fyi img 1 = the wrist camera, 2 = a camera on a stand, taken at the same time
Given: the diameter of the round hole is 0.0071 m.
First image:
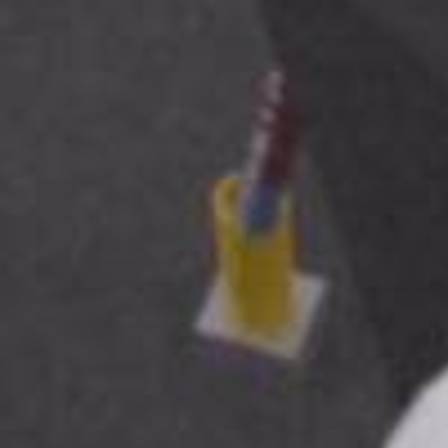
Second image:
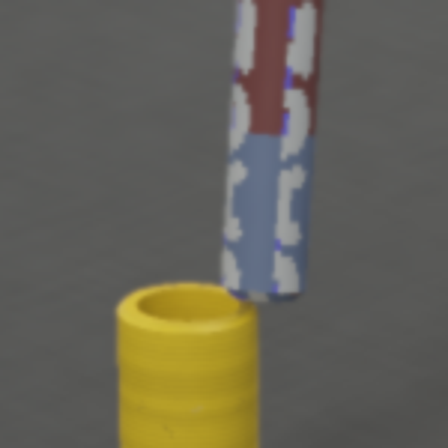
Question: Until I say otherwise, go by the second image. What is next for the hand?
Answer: Swing the held peg's tail end 4° left and 12° closer to the camera, pivoting on its tip. Move the held peg 5.2 mm left. Then guide it straight in.
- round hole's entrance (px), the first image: (250,196)
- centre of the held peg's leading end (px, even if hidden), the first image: (253,223)
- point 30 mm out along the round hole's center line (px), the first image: (235,31)
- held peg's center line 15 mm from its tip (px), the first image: (273,148)
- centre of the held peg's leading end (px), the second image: (262,298)
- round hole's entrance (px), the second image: (187,304)
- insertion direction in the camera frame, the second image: [-0.02, 0.90, 0.43]
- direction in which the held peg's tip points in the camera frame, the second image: [-0.07, 0.97, 0.23]
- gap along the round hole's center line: 0.6 mm
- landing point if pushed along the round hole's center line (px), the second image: (262,306)
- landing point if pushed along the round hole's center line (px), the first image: (254,226)
